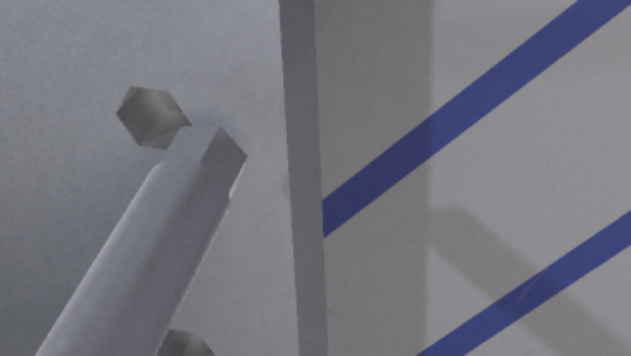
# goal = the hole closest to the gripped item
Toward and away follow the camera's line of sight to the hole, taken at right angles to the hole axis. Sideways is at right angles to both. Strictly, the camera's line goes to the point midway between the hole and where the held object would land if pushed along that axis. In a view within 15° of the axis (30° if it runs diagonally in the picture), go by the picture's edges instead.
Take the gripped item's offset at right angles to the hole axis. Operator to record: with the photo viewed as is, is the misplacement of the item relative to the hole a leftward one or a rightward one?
Rightward

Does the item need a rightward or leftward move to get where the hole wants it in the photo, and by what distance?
Leftward, 8 mm

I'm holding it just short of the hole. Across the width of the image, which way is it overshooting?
To the right.

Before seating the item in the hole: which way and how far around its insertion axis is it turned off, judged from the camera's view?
counterclockwise 9.2°

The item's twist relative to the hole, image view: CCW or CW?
CCW

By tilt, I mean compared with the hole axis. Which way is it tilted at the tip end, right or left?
left

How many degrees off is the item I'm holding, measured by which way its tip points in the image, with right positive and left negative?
-2.6°
